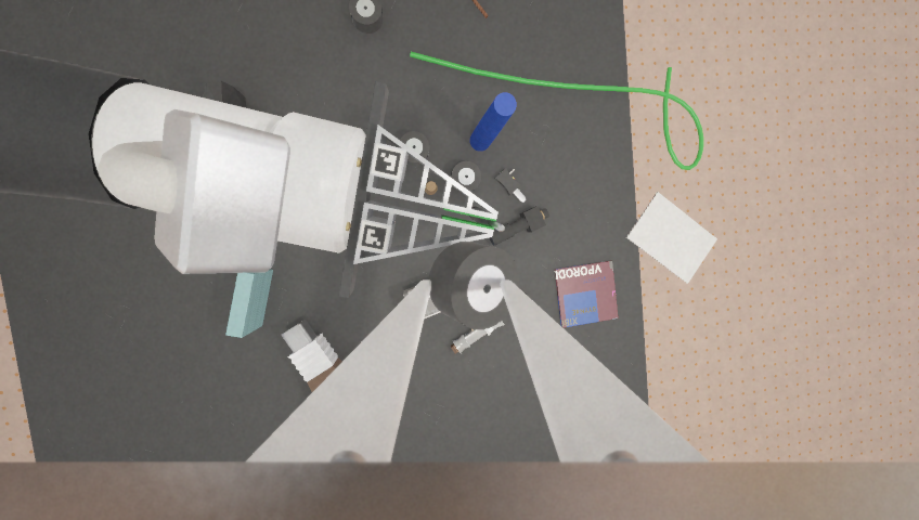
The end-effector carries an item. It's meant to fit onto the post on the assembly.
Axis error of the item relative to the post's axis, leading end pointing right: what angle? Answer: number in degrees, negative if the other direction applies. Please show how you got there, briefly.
Leading end at x=461, y=279
20 mm back along its center line: x=485, y=288
If it were straight, that would be at x=465, y=290
The difference has a component of 20.5 px right
At about 2.16 px/mm, that's 20.5 / 2.16 = 9.5 mm
Its tail end leans asin(9.5 / 20) = 28° that way, so its leading end points left
=> -28
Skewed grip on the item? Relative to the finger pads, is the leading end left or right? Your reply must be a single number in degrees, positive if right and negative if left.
-33
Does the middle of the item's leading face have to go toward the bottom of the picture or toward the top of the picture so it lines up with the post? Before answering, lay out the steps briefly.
Leading end at x=461, y=279, post at x=501, y=228
Gap along the axis ≈ 12.1 mm
Pushed straight on, it lands at x=459, y=273
Its miss has a component of 44.7 px toward the bottom of the picture
Scale that way ≈ 1.83 px/mm
Offset = 44.7 / 1.83 = 24.4 mm
=> up
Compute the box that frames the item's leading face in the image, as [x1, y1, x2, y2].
[427, 241, 491, 316]
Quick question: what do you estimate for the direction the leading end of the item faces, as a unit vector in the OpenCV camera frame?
[-0.55, -0.16, 0.82]
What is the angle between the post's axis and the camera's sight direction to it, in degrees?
13 degrees
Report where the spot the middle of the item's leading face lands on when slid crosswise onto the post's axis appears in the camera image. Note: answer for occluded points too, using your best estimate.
x=506, y=231
